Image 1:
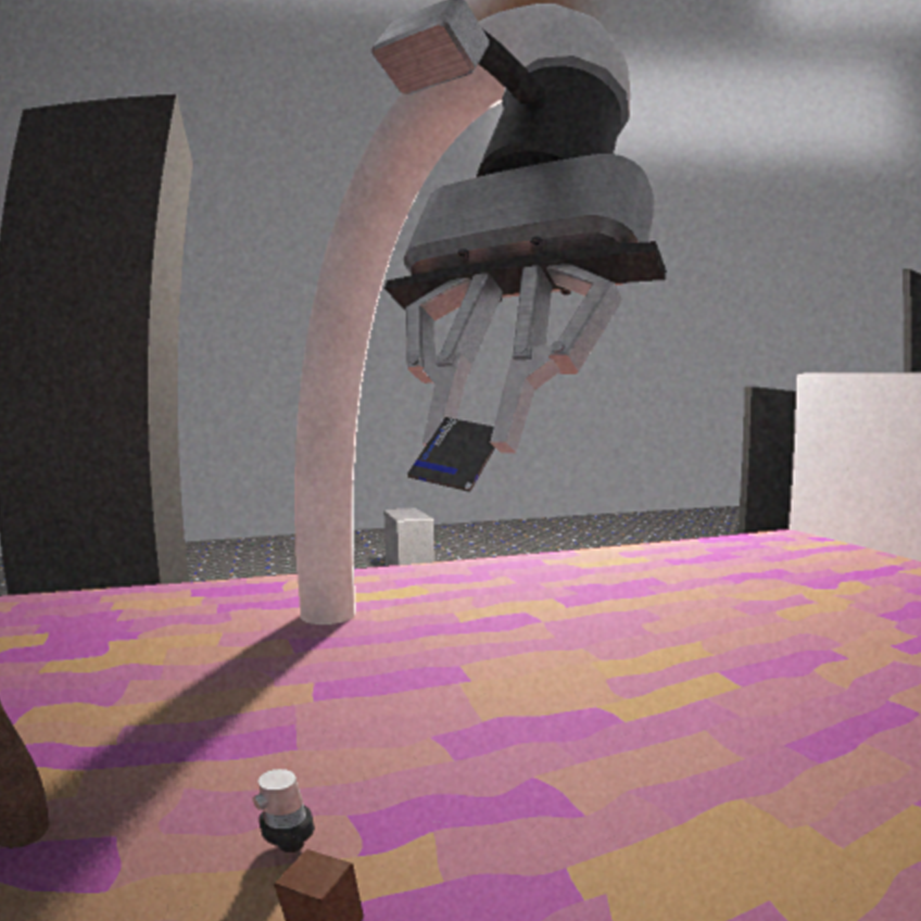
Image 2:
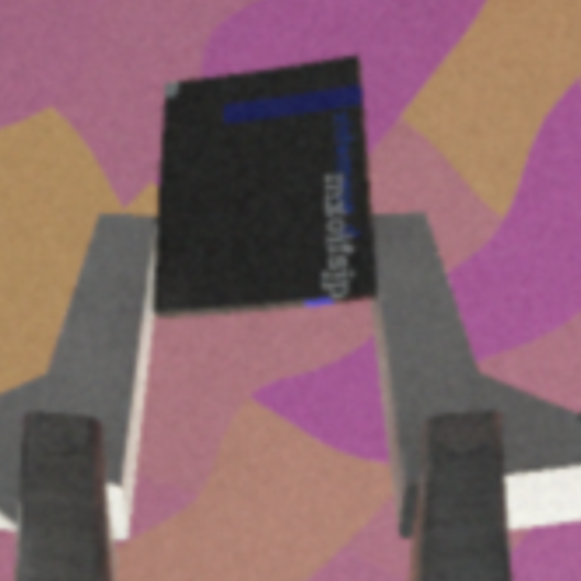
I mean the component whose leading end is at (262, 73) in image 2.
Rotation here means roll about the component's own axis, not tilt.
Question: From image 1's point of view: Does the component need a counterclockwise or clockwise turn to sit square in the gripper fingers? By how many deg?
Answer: 15 degrees counterclockwise
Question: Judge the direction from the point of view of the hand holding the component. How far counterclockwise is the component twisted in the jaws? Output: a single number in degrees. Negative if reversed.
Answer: +15
